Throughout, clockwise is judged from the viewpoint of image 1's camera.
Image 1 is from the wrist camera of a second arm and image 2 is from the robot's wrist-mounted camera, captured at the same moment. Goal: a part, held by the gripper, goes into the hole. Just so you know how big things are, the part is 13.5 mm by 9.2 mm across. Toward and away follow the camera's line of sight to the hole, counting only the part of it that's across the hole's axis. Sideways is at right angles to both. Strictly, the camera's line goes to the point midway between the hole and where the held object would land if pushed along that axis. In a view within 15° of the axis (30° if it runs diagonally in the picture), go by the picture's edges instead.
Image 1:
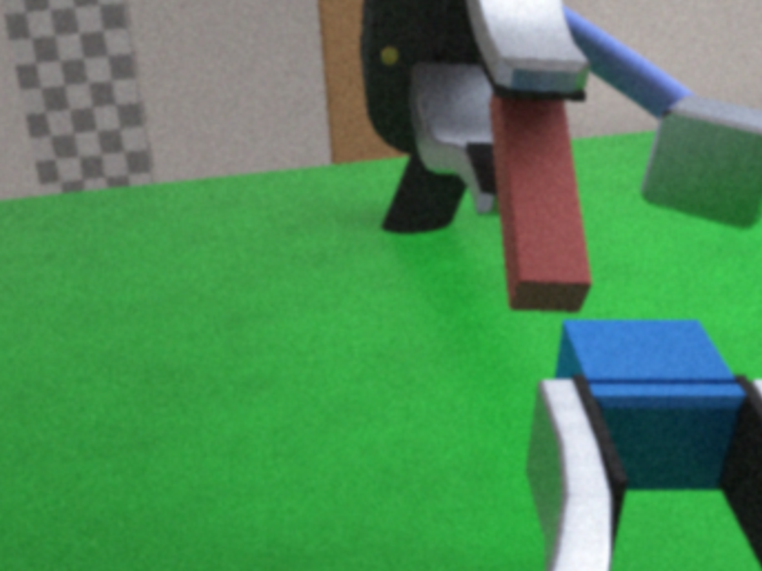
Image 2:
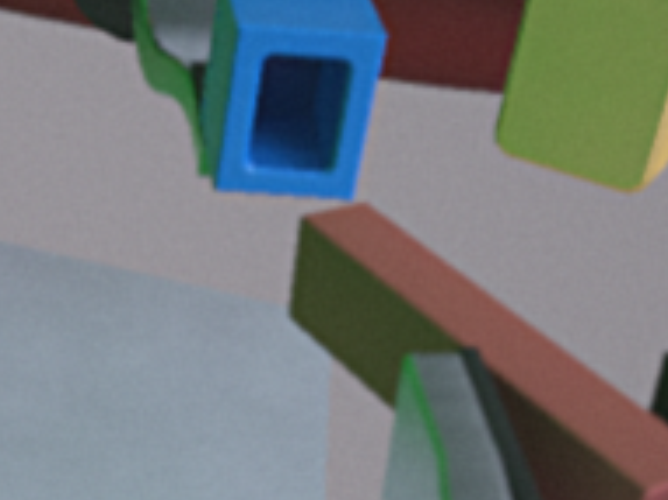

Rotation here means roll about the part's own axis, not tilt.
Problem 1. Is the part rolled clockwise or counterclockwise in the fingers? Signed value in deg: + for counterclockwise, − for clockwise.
0
